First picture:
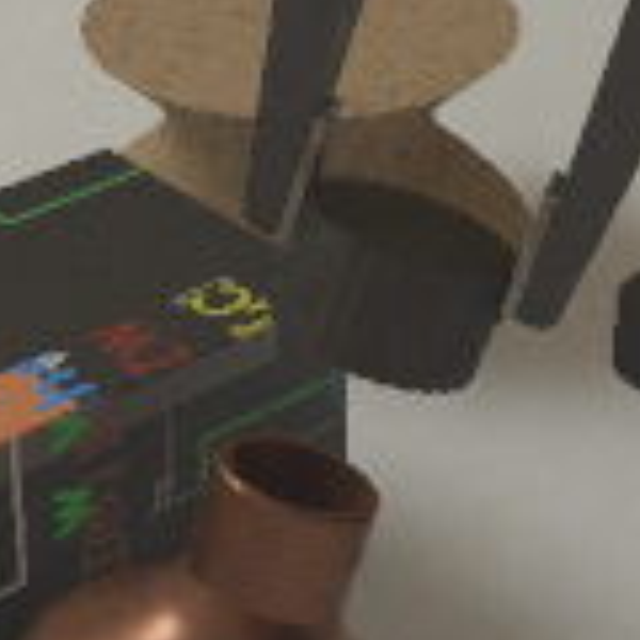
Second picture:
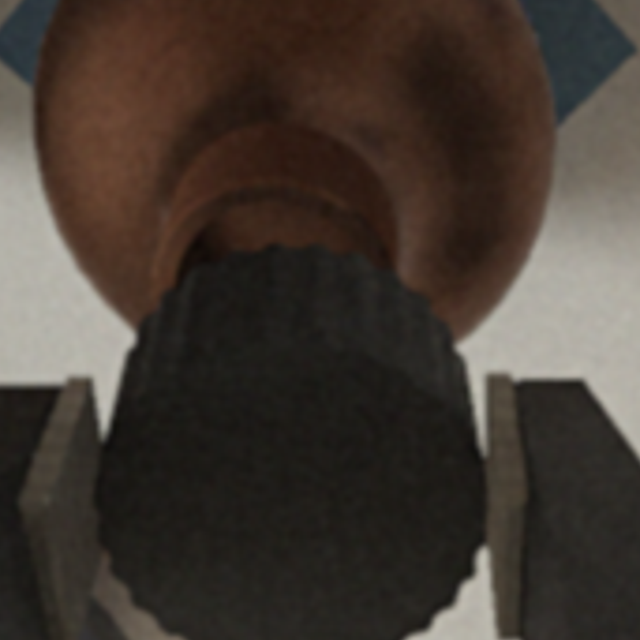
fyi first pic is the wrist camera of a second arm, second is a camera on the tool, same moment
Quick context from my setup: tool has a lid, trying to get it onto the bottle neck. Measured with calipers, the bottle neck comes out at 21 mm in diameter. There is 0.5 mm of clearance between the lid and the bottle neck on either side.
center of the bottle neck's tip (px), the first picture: (299, 475)
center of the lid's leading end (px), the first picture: (370, 338)
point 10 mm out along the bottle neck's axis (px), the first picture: (322, 403)
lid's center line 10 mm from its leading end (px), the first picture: (398, 264)
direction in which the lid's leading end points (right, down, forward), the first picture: [-0.28, 0.89, 0.35]
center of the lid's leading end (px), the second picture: (298, 409)
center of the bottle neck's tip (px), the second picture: (276, 300)
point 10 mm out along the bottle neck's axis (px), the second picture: (267, 354)
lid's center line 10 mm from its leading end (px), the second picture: (296, 480)
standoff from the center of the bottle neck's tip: 19.9 mm
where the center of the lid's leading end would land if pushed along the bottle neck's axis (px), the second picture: (310, 296)
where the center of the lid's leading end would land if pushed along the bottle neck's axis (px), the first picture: (322, 482)
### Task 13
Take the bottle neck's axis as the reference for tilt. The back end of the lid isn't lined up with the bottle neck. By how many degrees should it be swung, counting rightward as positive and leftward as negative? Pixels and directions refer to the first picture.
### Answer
-2°
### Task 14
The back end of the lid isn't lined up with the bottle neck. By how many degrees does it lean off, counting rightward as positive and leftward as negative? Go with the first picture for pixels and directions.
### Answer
+2°
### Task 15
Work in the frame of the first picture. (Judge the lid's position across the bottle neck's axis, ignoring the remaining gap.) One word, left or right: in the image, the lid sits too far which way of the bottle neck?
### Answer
right
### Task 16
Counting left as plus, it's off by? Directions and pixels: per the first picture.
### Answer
-3.0 mm
